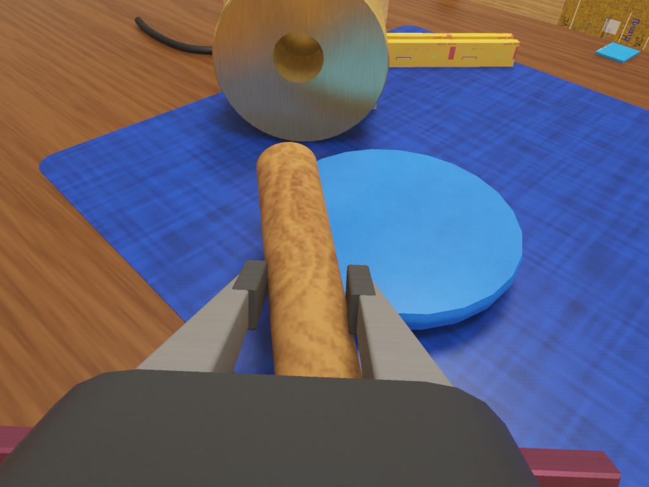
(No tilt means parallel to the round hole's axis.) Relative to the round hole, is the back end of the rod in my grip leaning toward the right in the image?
Yes

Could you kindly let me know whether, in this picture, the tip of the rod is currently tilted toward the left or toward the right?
The tip is tilted toward the left.

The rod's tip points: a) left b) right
a

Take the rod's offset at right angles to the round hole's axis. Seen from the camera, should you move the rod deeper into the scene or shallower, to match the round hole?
Shallower

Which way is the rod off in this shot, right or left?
It's off to the right.

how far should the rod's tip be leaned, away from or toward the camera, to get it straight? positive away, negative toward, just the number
+3.9°

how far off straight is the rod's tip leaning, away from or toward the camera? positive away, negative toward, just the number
-3.9°
